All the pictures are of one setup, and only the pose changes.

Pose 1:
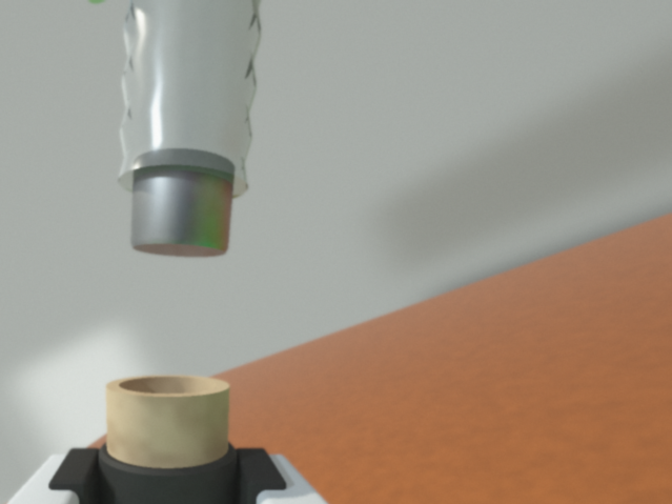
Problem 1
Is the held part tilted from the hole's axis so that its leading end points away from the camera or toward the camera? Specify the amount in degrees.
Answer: Away, 1°
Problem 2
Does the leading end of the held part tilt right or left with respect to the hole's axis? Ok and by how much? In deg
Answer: Left, 3°
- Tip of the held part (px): [179, 251]
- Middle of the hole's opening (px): [167, 384]

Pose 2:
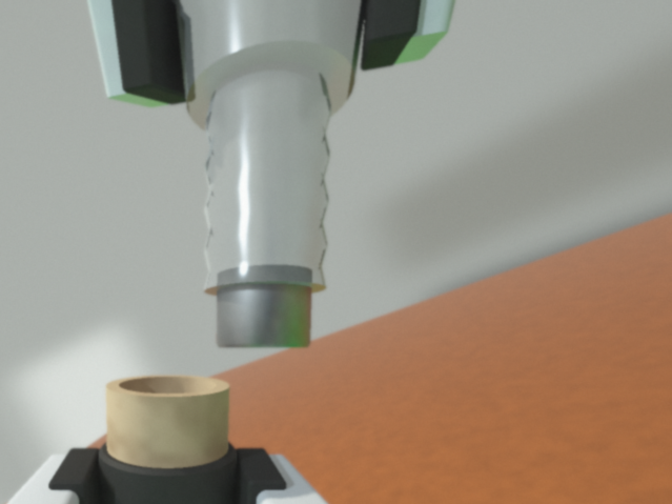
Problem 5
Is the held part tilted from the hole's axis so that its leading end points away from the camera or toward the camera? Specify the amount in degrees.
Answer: Toward, 5°
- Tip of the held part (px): [262, 347]
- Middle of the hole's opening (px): [167, 384]

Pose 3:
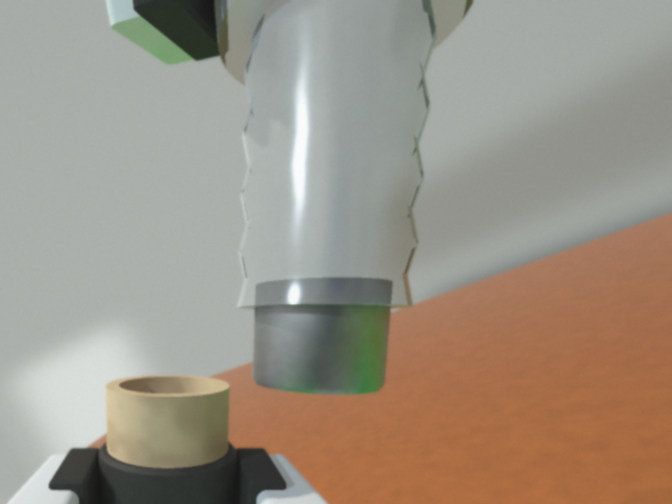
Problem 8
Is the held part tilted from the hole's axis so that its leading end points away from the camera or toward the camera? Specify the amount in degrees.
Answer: Toward, 2°
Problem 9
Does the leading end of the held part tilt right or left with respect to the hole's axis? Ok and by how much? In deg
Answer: 0°
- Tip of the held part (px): [314, 384]
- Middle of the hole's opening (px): [167, 384]

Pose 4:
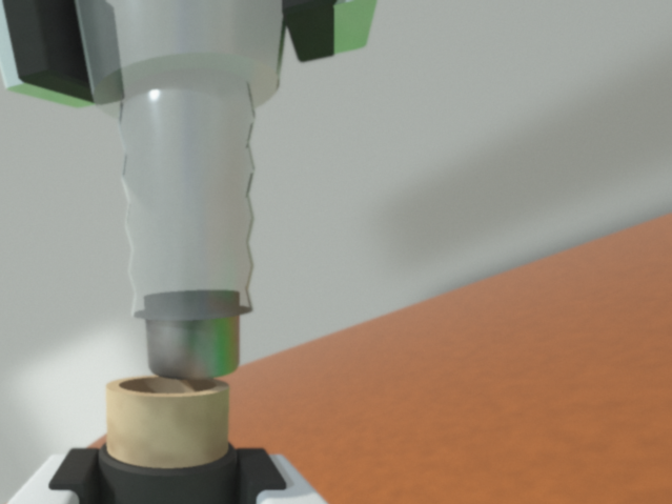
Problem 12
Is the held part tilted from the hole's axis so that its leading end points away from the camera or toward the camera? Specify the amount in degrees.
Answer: Away, 7°
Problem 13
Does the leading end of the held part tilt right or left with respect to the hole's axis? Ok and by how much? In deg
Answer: Right, 3°
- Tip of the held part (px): [193, 367]
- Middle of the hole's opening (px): [167, 384]

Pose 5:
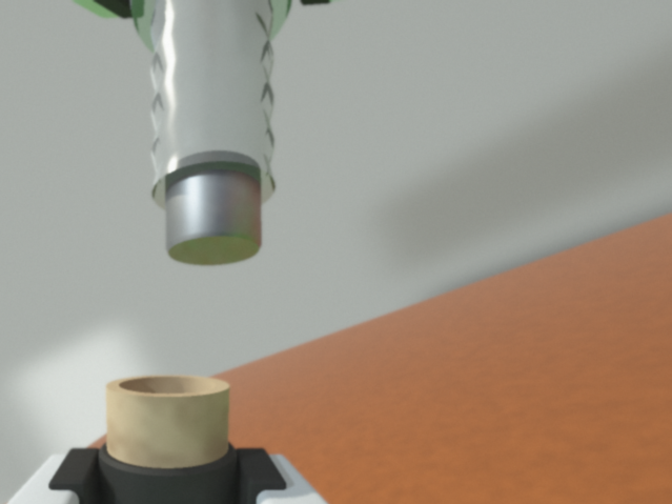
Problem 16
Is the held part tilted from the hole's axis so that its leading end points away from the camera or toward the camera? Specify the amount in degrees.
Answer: Toward, 10°
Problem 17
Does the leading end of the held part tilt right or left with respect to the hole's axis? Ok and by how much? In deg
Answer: Right, 1°
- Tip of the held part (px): [213, 252]
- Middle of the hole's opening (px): [167, 384]

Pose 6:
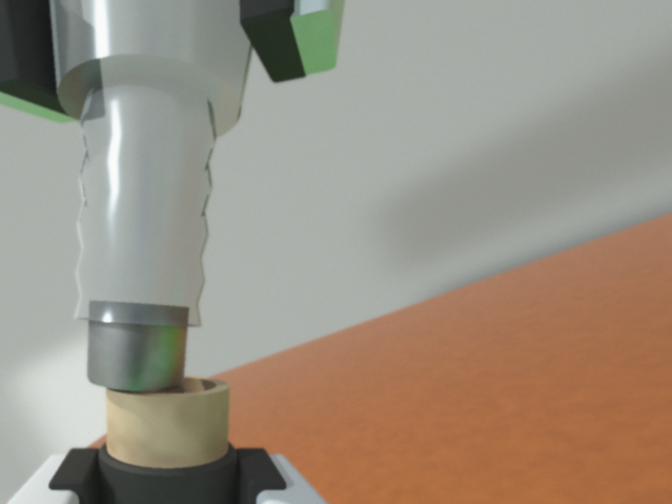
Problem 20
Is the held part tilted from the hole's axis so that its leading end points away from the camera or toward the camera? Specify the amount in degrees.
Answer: 0°
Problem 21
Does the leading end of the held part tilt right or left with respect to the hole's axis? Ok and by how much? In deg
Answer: Left, 4°
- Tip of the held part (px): [135, 382]
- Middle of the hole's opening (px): [167, 384]

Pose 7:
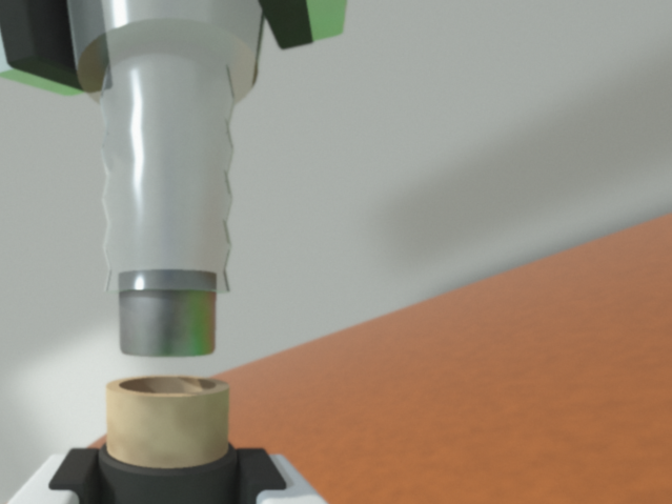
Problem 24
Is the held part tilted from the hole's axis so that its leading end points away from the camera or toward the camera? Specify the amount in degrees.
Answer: 0°
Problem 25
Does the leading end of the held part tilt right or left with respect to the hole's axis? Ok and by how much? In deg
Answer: 0°
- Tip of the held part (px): [167, 352]
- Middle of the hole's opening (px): [167, 384]

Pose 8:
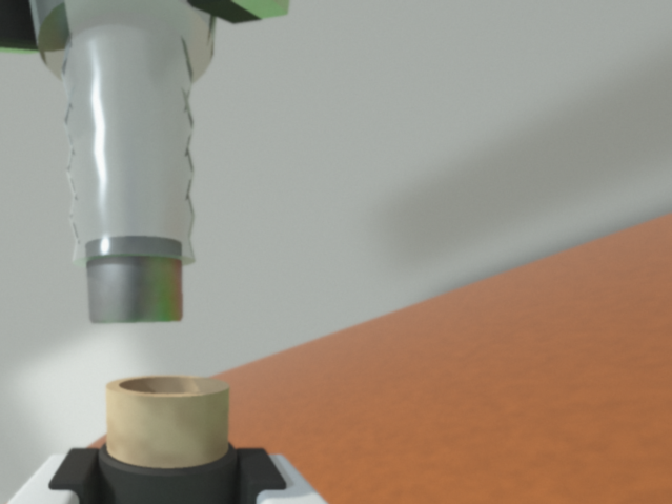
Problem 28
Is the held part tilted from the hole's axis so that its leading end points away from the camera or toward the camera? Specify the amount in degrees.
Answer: Toward, 1°
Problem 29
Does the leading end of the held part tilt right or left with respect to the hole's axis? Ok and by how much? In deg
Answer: Right, 1°
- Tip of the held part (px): [136, 322]
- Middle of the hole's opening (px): [167, 384]
